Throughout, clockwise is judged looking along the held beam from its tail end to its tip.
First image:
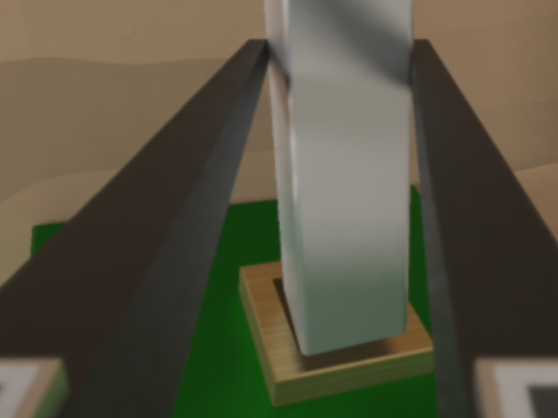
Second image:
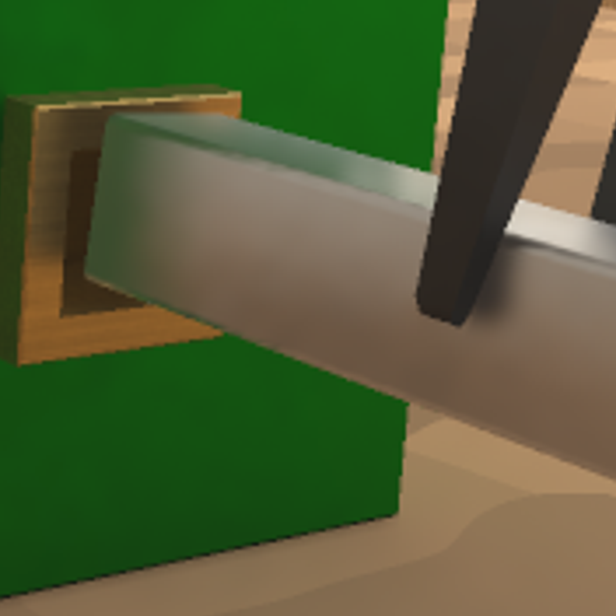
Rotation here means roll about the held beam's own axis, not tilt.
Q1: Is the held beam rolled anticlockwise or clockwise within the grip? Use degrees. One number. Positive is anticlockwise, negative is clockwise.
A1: 17
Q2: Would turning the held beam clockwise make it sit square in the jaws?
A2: Yes
